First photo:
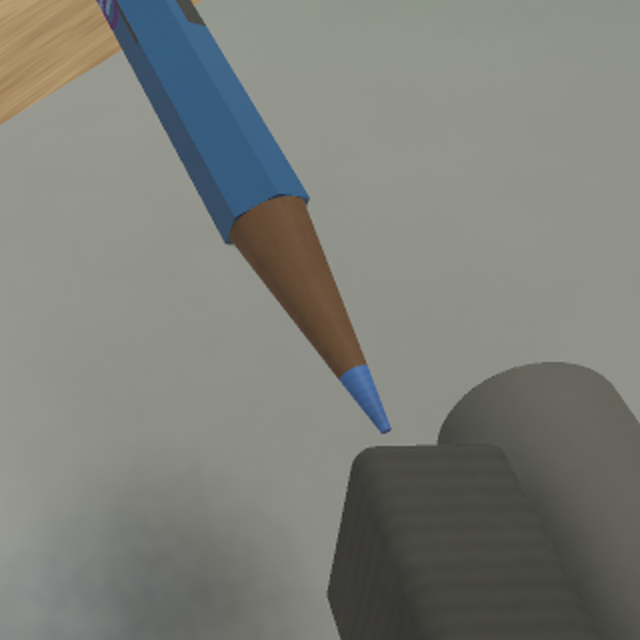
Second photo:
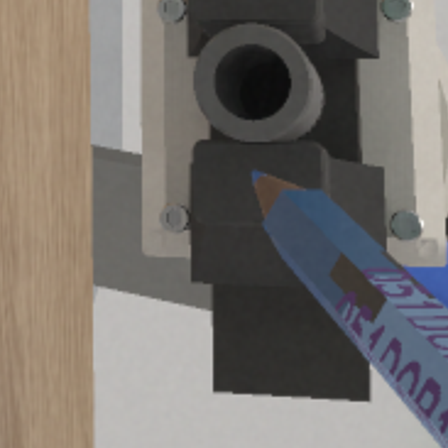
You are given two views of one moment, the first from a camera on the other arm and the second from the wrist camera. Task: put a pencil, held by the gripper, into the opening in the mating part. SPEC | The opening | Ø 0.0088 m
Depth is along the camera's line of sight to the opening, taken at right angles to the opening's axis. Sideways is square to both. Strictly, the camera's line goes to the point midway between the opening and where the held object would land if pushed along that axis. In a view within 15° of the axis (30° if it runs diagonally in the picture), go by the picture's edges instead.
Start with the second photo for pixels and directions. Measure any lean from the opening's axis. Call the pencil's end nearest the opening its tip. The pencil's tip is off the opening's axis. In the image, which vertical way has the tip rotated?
Up
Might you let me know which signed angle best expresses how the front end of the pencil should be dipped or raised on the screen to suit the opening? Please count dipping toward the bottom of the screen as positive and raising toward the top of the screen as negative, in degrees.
+14°
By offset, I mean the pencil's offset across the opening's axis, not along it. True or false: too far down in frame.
True
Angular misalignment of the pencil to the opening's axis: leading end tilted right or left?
Left
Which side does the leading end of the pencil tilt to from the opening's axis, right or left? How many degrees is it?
Left, 18°
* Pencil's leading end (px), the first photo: (386, 431)
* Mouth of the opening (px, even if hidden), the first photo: (526, 427)
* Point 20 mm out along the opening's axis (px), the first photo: (419, 246)
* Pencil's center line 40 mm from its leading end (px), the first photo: (161, 34)
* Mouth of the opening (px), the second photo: (252, 82)
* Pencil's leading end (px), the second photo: (254, 174)
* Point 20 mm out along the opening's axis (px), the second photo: (238, 73)
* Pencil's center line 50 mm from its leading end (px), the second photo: (410, 339)
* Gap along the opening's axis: 0.3 mm
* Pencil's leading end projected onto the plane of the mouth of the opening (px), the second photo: (254, 174)
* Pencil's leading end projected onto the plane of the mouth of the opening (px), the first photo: (387, 434)
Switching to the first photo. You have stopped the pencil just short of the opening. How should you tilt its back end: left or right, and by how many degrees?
Right, 4°
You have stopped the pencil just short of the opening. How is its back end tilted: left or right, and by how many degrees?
Left, 4°
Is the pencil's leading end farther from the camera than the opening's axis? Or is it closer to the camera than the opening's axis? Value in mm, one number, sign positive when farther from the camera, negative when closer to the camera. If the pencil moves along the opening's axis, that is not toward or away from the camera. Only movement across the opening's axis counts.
-5.1
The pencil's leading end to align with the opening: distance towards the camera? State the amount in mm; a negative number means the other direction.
-5.1
